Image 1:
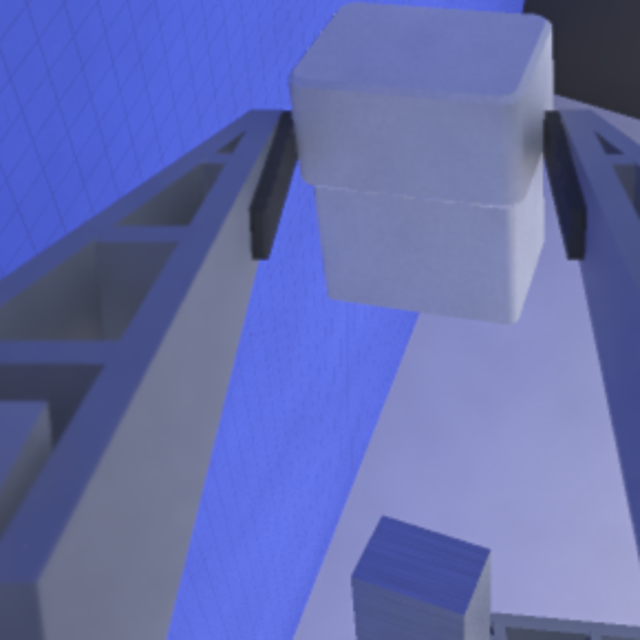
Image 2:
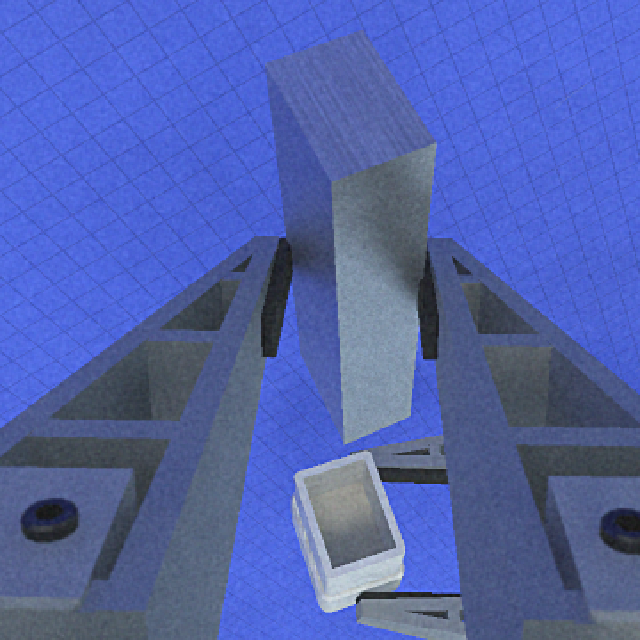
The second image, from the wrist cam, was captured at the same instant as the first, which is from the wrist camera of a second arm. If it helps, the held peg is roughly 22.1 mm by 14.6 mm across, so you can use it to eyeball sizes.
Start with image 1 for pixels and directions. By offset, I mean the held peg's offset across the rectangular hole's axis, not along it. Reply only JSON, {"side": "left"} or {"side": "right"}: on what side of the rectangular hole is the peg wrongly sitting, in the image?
{"side": "left"}
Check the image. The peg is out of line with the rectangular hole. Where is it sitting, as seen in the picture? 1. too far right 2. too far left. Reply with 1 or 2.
2
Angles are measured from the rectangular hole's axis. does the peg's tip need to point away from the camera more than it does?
yes
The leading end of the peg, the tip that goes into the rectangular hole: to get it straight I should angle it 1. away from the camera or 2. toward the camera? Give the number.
1
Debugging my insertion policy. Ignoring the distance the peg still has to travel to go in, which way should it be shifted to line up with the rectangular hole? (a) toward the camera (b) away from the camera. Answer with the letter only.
a
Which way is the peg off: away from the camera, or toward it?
away
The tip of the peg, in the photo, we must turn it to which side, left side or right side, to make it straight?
left
